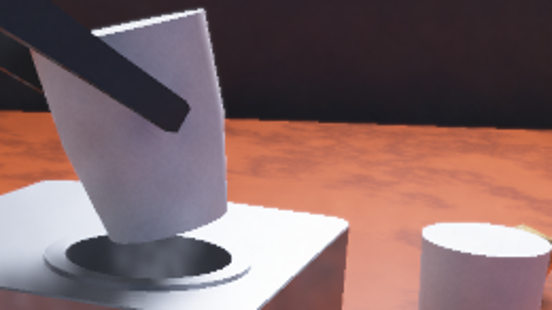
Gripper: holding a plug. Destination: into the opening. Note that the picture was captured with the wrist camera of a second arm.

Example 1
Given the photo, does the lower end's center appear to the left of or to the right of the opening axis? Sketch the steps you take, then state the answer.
Lower end at (169, 223), opening at (150, 254)
Gap along the axis ≈ 5.8 mm
Pushed straight in, it lands at (168, 251)
Its miss has a component of 17.8 px right
Scale that way ≈ 5.13 px/mm
Offset = 17.8 / 5.13 = 3.5 mm
Answer: right

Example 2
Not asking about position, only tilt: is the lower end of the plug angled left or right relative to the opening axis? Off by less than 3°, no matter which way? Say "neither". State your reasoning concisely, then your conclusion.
Lower end at (169, 223)
30 mm back along its center line: (130, 75)
If it were straight, that would be at (176, 72)
The difference has a component of 46.2 px left
At about 5.32 px/mm, that's 46.2 / 5.32 = 8.7 mm
Its rear end leans asin(8.7 / 30) = 17° that way, so its lower end points right
Answer: right

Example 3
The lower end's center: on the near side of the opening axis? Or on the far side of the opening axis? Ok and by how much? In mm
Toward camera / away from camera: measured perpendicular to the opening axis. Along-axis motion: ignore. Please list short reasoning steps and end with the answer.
Lower end at (169, 223), opening at (150, 254)
Gap along the axis ≈ 5.8 mm
Pushed straight in, it lands at (168, 251)
Its miss has a component of 3.5 px to the far side
Scale that way ≈ 1.39 px/mm
Offset = 3.5 / 1.39 = 2.5 mm
Answer: 2.5 mm to the far side
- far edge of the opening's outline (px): (151, 233)
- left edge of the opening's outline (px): (65, 251)
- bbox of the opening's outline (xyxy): [65, 232, 232, 278]
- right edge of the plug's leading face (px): (227, 209)
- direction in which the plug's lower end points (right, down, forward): [0.20, 0.95, 0.25]
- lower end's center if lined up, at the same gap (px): (151, 225)
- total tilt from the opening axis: 17°
